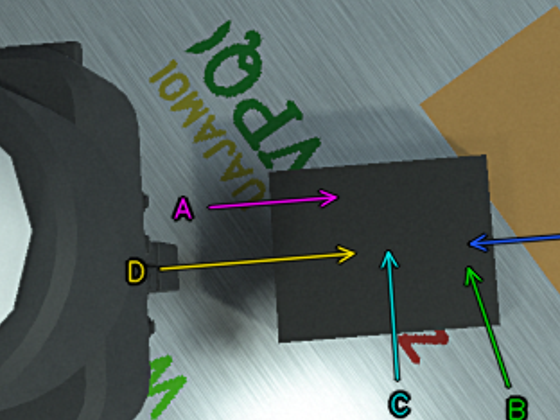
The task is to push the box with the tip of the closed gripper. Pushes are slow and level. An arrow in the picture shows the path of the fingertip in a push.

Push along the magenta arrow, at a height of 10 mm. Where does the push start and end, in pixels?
From [209, 207] to [335, 197]

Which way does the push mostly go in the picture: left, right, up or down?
right

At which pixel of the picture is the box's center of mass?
[387, 249]

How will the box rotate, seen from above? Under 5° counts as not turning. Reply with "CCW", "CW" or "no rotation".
CW
